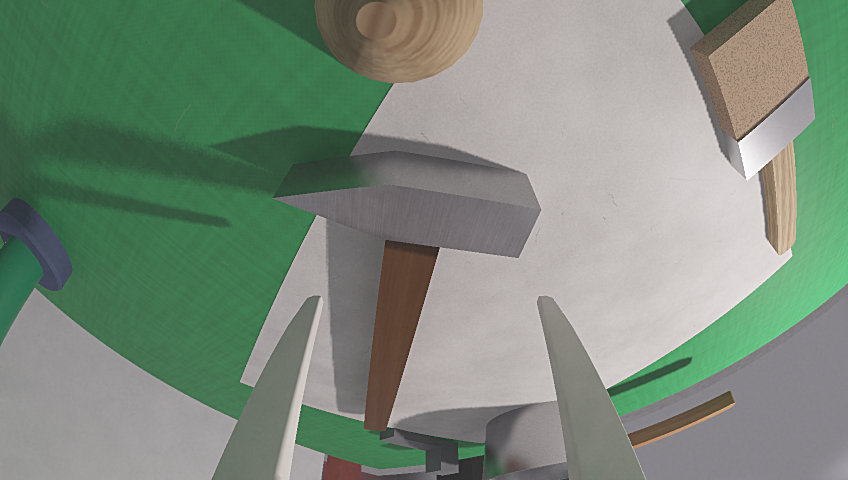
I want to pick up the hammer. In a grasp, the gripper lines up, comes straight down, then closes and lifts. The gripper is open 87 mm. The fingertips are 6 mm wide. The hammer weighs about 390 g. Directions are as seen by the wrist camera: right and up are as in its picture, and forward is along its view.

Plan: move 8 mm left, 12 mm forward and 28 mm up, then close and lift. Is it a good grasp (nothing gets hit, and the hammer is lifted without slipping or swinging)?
Yes

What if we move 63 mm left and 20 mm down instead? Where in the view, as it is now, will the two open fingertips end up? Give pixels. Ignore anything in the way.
(201, 334) and (382, 350)

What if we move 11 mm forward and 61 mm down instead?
(337, 419) and (521, 419)
